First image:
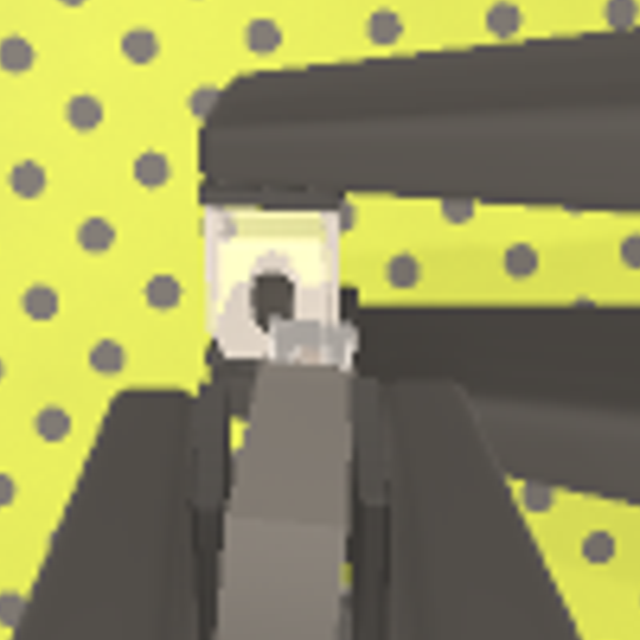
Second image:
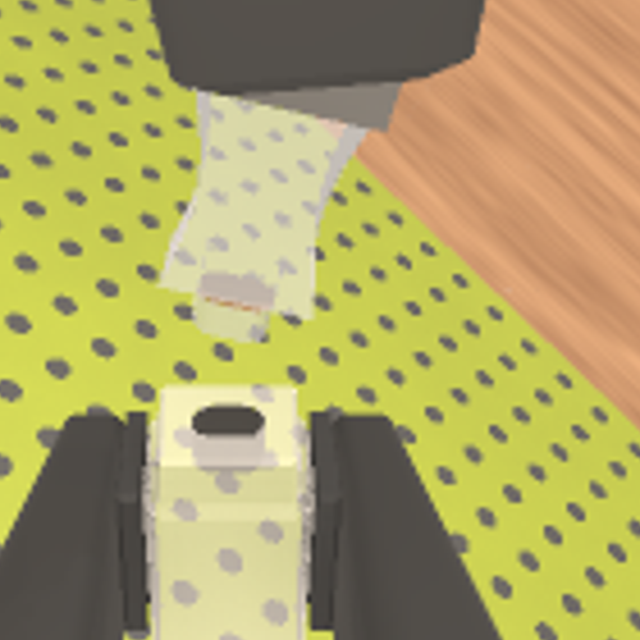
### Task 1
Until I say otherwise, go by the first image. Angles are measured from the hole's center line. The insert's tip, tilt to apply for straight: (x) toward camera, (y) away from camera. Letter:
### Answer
x
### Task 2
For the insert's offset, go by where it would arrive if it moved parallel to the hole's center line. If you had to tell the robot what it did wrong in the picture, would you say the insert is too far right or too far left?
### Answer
I'd say it's too far right.
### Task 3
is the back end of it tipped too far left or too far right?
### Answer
left
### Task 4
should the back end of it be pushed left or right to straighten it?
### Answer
right
